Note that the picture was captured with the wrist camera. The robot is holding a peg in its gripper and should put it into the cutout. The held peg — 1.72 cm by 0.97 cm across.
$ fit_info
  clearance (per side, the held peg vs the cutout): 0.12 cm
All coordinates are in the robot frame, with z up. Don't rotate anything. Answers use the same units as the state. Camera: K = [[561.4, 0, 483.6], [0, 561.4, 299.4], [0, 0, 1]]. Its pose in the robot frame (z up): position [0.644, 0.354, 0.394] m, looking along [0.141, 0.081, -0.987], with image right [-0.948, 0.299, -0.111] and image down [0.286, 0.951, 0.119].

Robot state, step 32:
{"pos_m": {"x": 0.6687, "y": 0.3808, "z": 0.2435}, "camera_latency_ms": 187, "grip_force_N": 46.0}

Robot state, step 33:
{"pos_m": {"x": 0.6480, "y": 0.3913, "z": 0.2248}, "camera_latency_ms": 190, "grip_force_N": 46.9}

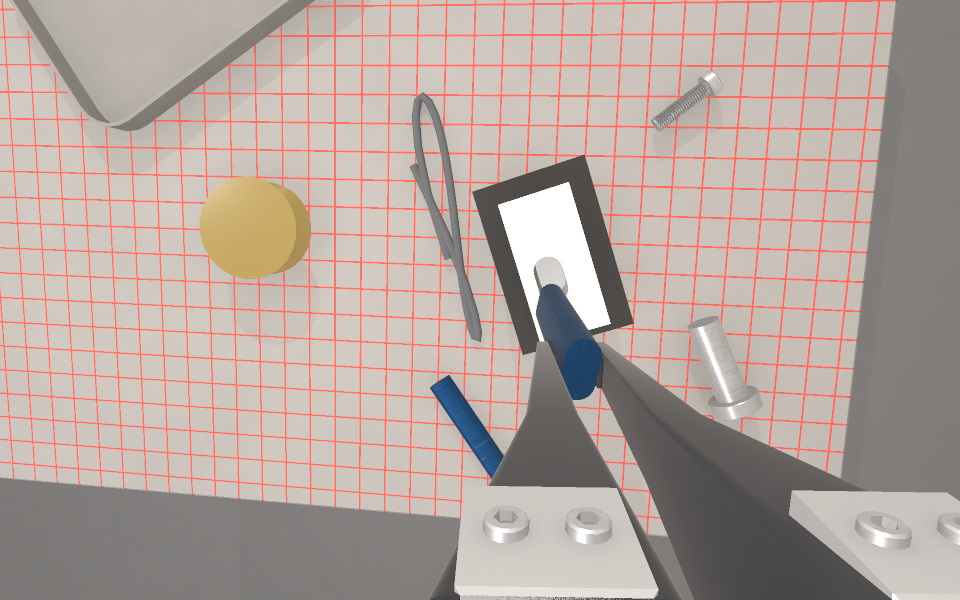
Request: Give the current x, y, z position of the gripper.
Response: {"x": 0.6480, "y": 0.3913, "z": 0.2248}
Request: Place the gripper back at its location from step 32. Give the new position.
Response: {"x": 0.6687, "y": 0.3808, "z": 0.2435}
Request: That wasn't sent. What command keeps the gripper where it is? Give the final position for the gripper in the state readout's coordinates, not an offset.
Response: {"x": 0.6480, "y": 0.3913, "z": 0.2248}
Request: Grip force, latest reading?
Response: 46.9 N
